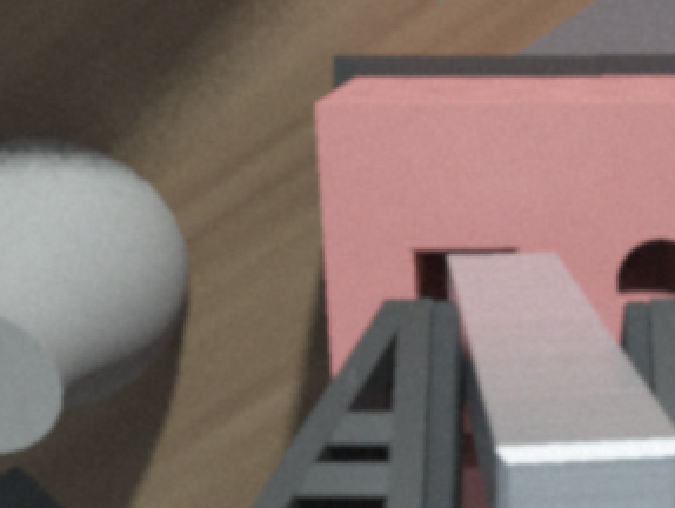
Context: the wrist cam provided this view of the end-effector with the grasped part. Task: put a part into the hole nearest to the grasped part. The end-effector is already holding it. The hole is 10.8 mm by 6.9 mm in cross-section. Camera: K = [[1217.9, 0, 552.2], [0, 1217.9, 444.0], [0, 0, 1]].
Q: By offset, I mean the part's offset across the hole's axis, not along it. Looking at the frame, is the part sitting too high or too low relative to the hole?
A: Too high
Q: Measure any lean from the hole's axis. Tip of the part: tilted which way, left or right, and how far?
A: 4° to the left
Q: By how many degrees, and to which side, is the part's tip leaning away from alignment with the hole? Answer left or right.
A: 4 degrees, left
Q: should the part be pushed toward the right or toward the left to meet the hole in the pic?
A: toward the left
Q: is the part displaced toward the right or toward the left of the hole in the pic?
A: toward the right
